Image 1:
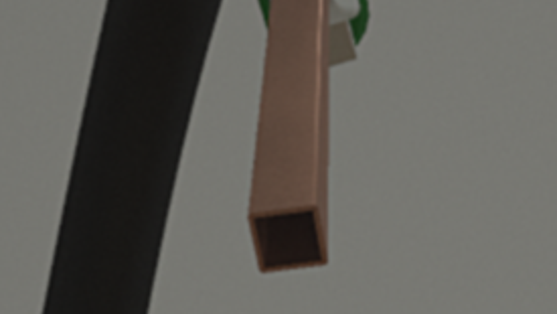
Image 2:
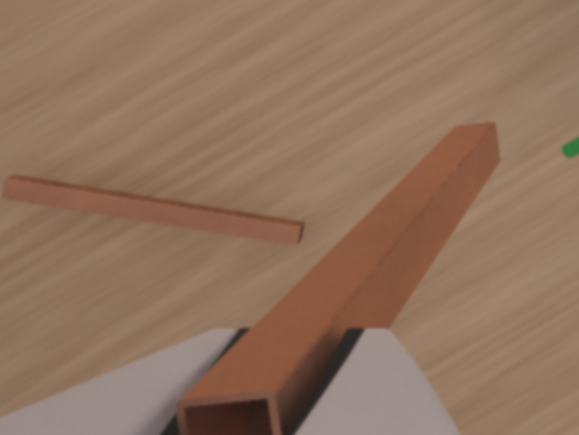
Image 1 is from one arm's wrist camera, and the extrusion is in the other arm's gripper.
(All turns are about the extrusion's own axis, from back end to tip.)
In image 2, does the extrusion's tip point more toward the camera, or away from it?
Away
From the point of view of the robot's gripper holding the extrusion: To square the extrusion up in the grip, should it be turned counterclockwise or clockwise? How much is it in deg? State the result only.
Clockwise, 6 degrees
